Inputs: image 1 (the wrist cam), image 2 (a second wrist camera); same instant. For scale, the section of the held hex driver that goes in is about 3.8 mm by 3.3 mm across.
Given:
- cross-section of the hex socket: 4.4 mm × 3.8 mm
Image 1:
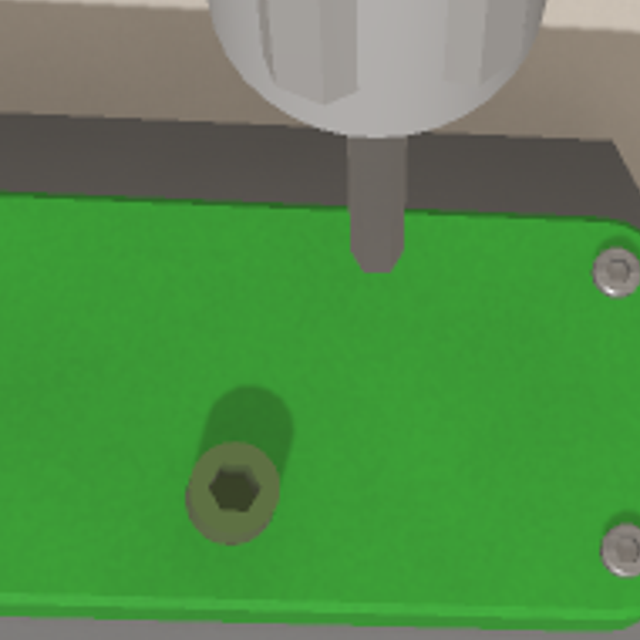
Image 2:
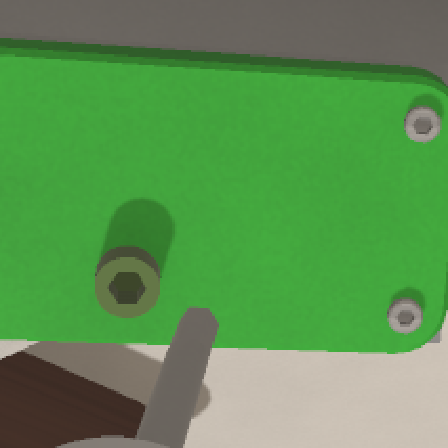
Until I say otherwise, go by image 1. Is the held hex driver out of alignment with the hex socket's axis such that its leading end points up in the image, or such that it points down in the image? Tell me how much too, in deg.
0°
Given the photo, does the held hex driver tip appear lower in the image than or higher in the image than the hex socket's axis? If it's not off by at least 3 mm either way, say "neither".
Higher
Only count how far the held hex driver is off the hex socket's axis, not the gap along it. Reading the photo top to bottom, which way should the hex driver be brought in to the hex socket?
Toward the bottom
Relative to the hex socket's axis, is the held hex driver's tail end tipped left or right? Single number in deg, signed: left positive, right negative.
7
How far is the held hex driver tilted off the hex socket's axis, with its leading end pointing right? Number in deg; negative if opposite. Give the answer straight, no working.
7
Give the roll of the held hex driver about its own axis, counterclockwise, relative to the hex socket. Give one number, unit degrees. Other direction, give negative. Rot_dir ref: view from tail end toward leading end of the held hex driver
0
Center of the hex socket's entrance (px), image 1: [234, 487]
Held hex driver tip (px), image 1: [377, 251]
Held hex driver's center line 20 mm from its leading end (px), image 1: [377, 161]
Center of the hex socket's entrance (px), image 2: [127, 287]
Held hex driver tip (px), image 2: [199, 322]
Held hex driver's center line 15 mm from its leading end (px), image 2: [181, 377]
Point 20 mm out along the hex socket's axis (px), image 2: [124, 346]
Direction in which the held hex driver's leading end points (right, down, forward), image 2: [-0.06, -0.34, 0.94]
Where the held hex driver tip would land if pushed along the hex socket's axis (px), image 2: [191, 216]
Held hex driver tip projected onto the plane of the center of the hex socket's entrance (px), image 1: [320, 381]
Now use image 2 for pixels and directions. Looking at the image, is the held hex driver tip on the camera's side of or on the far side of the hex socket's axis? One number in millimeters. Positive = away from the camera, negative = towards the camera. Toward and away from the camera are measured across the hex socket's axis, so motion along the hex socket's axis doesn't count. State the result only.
-8.8
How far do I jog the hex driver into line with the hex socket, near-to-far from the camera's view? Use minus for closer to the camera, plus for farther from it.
+8.8 mm
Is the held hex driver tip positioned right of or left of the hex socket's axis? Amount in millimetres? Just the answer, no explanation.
7.4 mm right
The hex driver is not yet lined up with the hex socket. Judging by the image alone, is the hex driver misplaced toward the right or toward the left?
Toward the right
